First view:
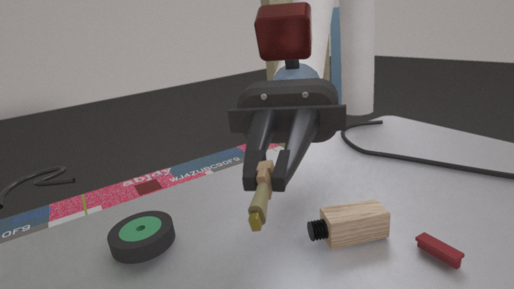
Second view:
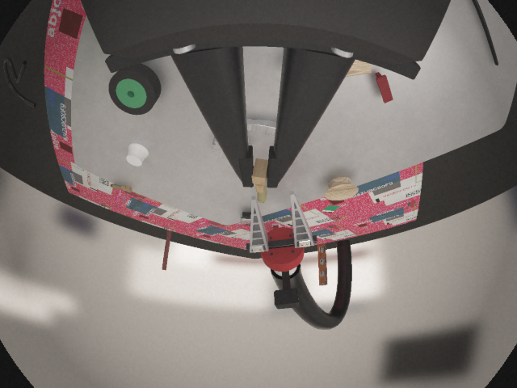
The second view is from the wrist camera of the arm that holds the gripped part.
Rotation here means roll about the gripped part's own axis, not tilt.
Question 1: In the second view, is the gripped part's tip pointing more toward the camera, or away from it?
Away
